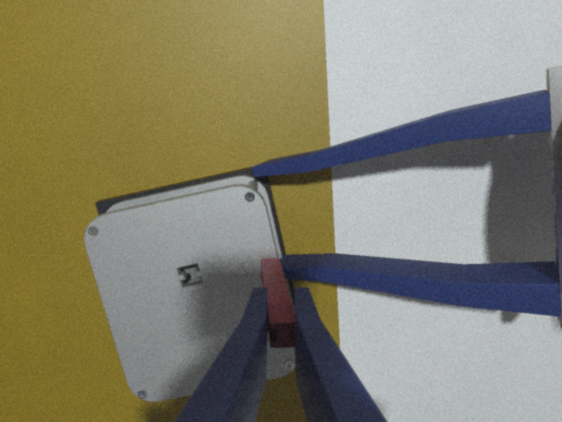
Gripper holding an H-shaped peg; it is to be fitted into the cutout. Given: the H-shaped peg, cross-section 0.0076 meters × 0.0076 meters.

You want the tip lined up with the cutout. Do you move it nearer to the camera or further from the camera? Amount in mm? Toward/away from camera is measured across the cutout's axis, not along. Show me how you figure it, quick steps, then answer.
Tip at (270, 267), cutout at (189, 275)
Gap along the axis ≈ 1.6 mm
Pushed straight in, it lands at (270, 266)
Its miss has a component of 30.5 px nearer to the camera
Scale that way ≈ 2.3 px/mm
Offset = 30.5 / 2.3 = 13.3 mm
Answer: 13.3 mm further
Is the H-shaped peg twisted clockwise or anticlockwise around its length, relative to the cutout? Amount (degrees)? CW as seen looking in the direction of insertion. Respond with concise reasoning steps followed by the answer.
Across its tip, its midline runs from (260, 267) to (279, 267)
Matched to the cutout, that would run from (261, 269) to (279, 265)
So it's rolled about 12° clockwise
Answer: 12° clockwise
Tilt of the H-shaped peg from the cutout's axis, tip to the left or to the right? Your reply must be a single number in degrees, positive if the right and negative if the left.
-3
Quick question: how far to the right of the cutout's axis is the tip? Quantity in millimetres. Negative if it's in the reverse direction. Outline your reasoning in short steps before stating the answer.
Tip at (270, 267), cutout at (189, 275)
Gap along the axis ≈ 1.6 mm
Pushed straight in, it lands at (270, 266)
Its miss has a component of 74.7 px to the right
Scale that way ≈ 2.42 px/mm
Offset = 74.7 / 2.42 = 30.9 mm
Answer: 30.9
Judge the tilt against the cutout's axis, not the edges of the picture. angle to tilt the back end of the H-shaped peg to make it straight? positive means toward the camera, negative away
-4°
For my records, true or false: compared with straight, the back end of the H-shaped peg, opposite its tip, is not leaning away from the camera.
True
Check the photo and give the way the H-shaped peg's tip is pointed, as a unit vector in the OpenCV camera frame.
[-0.07, -0.17, 0.98]
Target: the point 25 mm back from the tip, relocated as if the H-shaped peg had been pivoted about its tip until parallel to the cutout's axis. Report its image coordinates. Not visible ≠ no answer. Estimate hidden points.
(268, 288)
